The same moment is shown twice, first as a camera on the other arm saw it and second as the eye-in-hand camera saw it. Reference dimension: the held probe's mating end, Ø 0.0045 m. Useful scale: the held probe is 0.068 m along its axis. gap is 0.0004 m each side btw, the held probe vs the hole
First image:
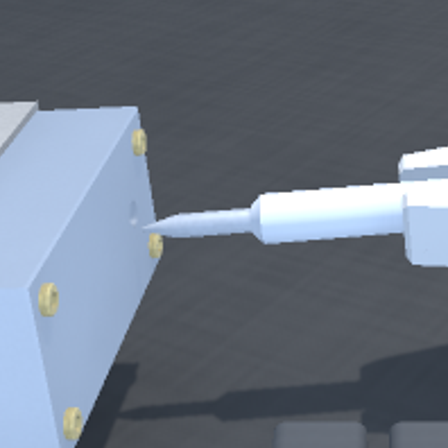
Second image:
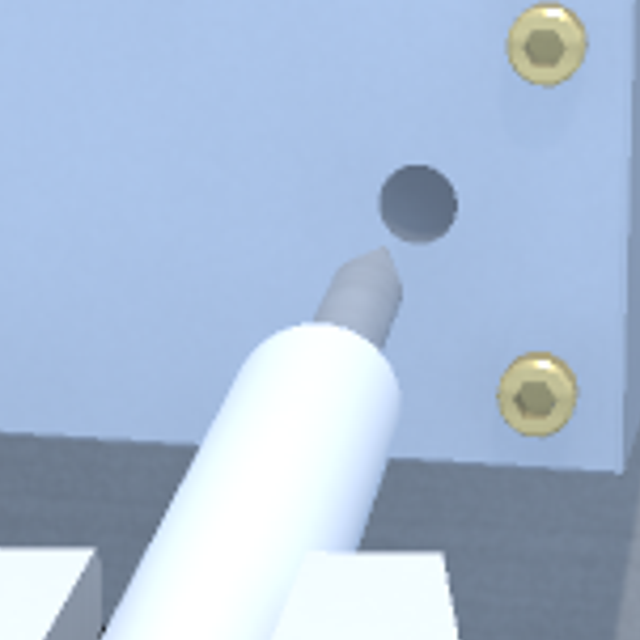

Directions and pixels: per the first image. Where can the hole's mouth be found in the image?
[133, 213]
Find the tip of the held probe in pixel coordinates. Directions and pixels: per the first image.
[142, 229]
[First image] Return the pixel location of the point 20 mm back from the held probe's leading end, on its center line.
[245, 220]
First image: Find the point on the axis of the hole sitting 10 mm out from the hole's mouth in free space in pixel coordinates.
[184, 211]
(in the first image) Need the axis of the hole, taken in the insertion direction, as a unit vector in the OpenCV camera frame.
[-0.99, 0.05, 0.09]
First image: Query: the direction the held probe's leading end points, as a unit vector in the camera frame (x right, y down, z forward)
[-1.00, 0.08, 0.01]
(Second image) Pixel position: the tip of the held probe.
[383, 251]
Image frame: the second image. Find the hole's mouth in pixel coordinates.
[417, 204]
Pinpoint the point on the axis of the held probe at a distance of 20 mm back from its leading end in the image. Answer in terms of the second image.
[327, 382]
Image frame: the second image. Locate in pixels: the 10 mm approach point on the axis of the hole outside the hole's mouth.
[379, 261]
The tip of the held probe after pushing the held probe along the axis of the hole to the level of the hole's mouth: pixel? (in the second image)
[390, 241]
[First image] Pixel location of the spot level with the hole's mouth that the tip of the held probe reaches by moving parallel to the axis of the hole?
[133, 229]
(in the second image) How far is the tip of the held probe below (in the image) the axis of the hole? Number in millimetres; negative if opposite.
2.5
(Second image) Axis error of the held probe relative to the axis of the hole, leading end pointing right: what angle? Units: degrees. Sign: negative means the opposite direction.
-5
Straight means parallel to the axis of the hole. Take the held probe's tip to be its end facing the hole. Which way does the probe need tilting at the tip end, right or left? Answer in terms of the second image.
Right
